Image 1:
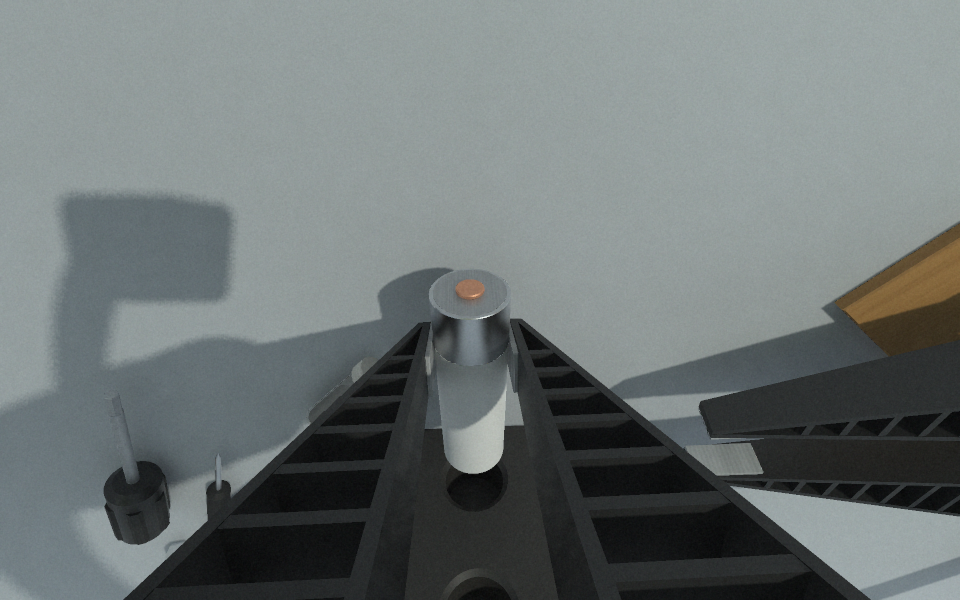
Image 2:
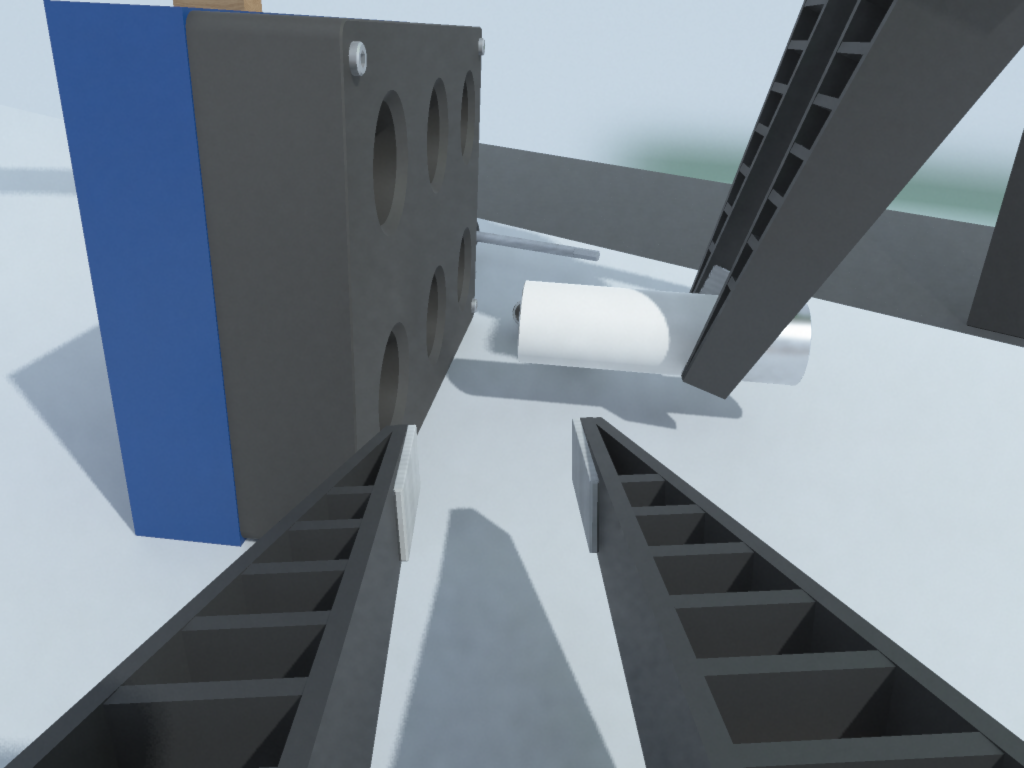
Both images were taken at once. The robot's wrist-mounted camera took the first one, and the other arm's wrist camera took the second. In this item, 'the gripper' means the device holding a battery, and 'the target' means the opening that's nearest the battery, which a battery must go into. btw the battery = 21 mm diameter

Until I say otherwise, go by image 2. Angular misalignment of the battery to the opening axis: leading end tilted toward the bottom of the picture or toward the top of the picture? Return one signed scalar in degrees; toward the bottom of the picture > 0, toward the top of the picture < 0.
0

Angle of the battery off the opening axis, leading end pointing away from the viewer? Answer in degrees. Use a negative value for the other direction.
0

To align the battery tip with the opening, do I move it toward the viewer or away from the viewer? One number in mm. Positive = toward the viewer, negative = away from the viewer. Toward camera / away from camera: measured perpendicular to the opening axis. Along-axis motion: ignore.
-0.2

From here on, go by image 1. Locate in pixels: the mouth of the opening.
[474, 477]

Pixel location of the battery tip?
[473, 446]

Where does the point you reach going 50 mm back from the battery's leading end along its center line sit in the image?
[471, 346]

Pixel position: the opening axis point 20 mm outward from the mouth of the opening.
[473, 448]

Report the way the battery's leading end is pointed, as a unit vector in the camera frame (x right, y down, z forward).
[0.00, 0.78, 0.63]

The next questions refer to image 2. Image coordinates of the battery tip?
[521, 321]

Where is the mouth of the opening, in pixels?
[436, 316]

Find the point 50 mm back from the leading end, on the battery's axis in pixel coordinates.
[718, 337]

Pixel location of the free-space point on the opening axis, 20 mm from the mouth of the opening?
[513, 322]

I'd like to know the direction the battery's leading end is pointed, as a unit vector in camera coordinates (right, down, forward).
[-0.99, -0.09, 0.08]

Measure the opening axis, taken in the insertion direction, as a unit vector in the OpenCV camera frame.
[-0.99, -0.09, 0.08]

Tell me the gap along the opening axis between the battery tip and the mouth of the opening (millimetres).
22.2 mm

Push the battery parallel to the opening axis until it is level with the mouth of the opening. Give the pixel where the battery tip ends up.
[436, 314]

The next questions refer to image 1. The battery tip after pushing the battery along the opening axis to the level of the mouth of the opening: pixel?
[474, 478]
